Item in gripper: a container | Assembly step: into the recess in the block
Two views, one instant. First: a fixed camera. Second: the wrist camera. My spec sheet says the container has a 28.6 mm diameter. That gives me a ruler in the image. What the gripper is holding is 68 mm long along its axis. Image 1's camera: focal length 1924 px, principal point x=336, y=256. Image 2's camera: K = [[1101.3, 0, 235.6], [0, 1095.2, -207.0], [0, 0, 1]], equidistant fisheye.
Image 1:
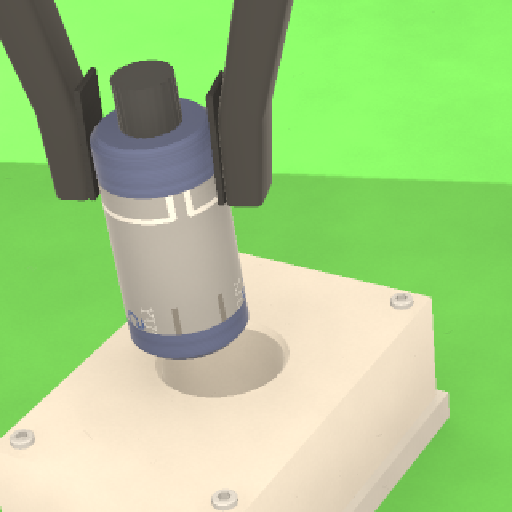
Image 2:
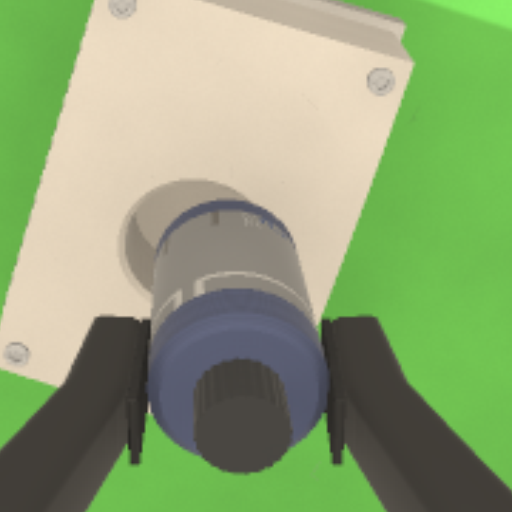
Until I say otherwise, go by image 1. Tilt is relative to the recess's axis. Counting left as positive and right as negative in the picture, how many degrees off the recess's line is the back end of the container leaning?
3°
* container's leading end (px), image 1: x=190, y=329
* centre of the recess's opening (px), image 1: x=222, y=357
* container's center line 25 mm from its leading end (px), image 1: x=173, y=241
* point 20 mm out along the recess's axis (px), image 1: x=213, y=288
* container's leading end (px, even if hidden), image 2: x=226, y=260
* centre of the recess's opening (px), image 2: x=194, y=249
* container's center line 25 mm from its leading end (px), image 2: x=231, y=312
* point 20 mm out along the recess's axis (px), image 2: x=191, y=289
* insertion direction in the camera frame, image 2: [0.00, 0.00, 1.00]
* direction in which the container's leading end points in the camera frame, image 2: [-0.05, 0.02, 1.00]
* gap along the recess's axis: 9 mm
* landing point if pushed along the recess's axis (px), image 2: x=226, y=243
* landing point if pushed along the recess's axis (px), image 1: x=194, y=359

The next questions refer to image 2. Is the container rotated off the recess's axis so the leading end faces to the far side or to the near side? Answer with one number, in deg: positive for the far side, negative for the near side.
1
